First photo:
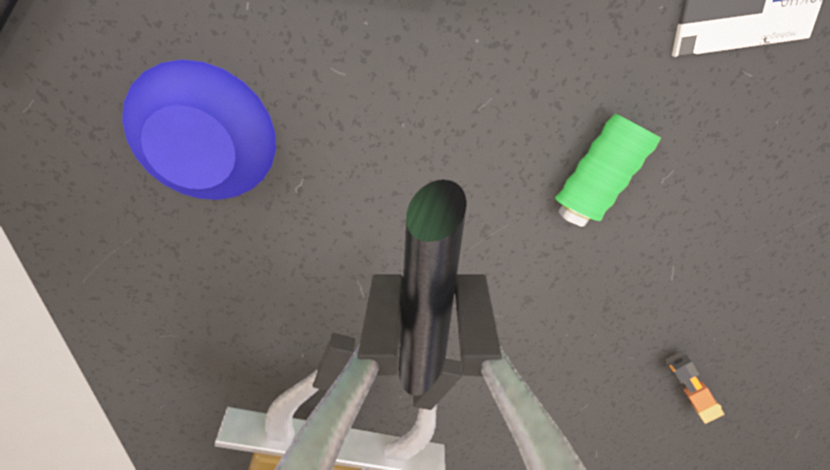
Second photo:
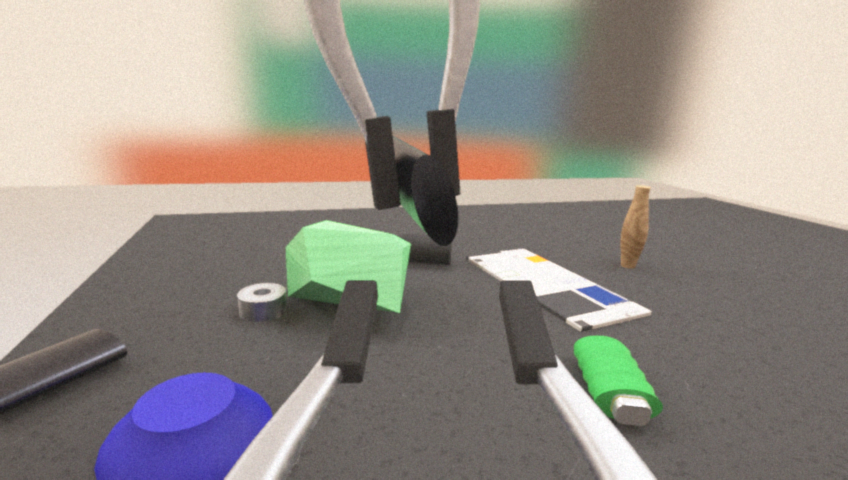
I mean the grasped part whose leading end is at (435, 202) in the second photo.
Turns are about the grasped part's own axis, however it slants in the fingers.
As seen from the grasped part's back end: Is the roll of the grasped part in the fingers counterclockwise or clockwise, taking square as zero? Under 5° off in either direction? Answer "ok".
Clockwise

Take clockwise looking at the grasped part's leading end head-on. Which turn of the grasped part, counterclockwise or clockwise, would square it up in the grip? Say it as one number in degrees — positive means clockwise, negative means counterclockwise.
11

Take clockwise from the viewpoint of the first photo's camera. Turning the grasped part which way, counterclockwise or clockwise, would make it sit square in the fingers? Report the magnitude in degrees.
Counterclockwise, 11°
